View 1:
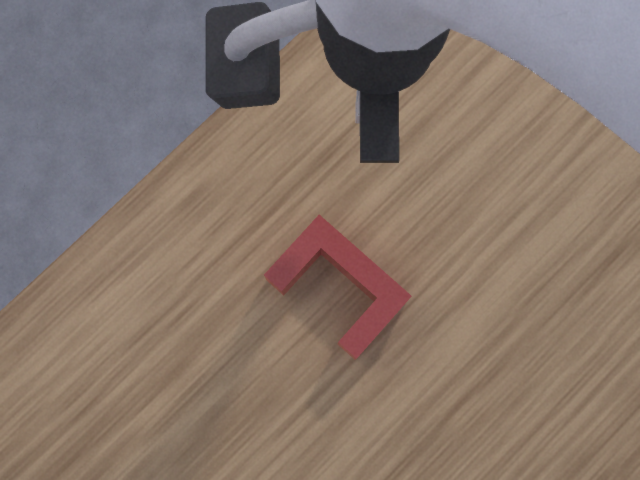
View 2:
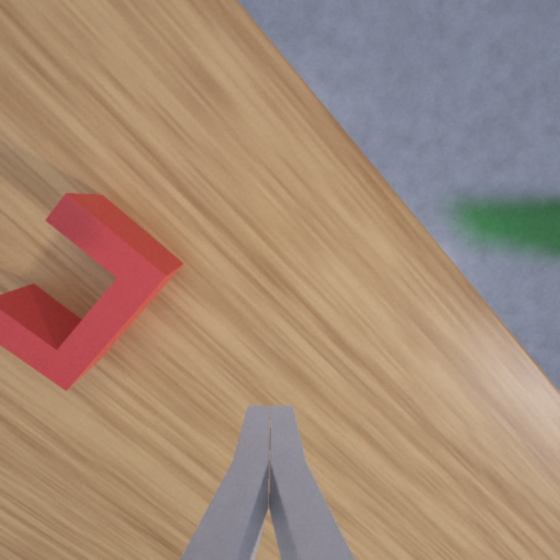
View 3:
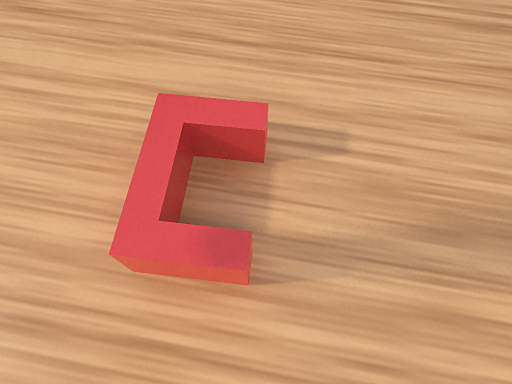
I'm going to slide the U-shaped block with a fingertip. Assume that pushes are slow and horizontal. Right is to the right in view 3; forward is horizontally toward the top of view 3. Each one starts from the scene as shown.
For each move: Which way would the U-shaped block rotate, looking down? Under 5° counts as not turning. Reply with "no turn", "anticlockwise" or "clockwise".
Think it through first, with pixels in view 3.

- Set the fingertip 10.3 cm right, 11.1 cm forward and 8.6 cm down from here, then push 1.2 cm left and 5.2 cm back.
Center of mass: (189, 184)
Path: (219, 88) to (193, 163)
Looking along the push, its line passes 0.2 cm right of the center of mass.
That leaves almost no lever to turn it.
Answer: no turn

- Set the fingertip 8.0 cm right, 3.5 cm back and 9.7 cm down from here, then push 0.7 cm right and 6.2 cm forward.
Center of mass: (189, 184)
Path: (156, 358) to (184, 227)
The line of the push goes through the center of mass.
That leaves almost no lever to turn it.
Answer: no turn

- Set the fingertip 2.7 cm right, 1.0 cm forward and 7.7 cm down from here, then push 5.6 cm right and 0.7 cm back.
Center of mass: (189, 184)
Path: (38, 246) to (161, 261)
Looking along the push, its line passes 4.3 cm right of the center of mass.
Pushing on the right turns it counterclockwise.
Answer: anticlockwise

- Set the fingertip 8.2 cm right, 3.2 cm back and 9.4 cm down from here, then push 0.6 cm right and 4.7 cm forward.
Center of mass: (189, 184)
Path: (159, 350) to (181, 247)
Looking along the push, its line passes 0.1 cm right of the center of mass.
That leaves almost no lever to turn it.
Answer: no turn

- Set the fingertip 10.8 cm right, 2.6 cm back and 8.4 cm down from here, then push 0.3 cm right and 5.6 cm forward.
Center of mass: (189, 184)
Path: (216, 334) to (228, 211)
Looking along the push, its line passes 2.2 cm right of the center of mass.
Pushing on the right turns it counterclockwise.
Answer: anticlockwise
